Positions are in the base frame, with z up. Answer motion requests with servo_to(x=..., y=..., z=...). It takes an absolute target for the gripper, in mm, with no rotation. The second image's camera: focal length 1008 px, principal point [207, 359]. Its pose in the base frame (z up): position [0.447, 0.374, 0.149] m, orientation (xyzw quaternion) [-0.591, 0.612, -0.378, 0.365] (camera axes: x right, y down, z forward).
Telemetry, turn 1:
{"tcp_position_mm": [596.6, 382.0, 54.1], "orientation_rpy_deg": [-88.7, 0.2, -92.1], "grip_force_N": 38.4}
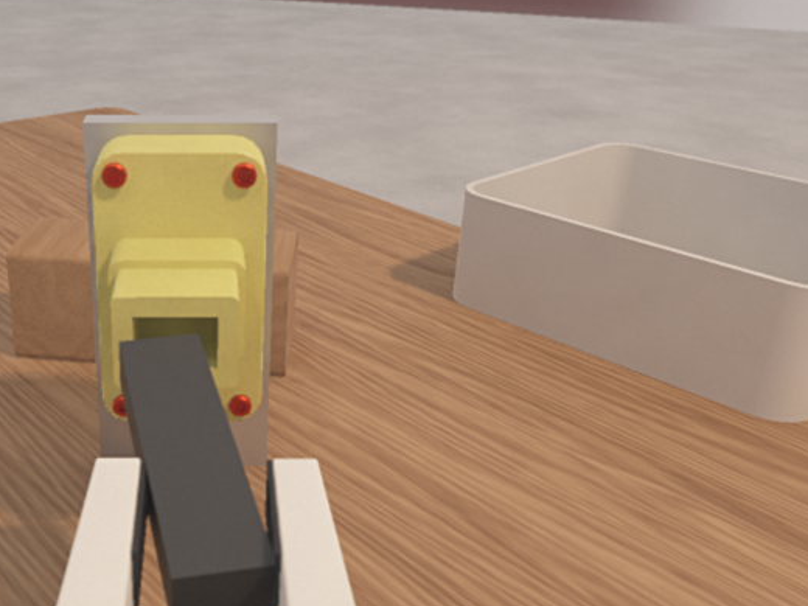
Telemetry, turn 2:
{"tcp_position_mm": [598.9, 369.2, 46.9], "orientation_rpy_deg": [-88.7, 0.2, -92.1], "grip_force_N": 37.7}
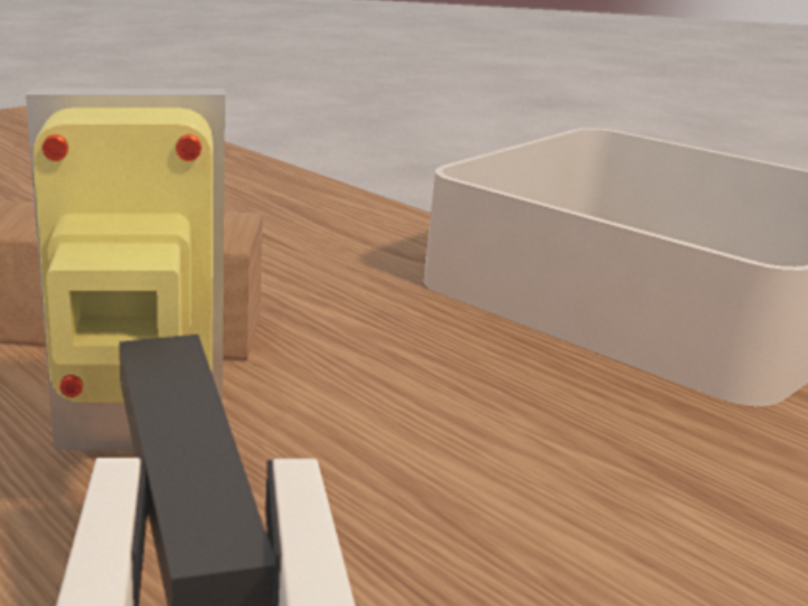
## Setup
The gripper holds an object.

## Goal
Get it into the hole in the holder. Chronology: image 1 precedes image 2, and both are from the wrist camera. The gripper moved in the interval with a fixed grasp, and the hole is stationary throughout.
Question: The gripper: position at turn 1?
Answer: [596.6, 382.0, 54.1]
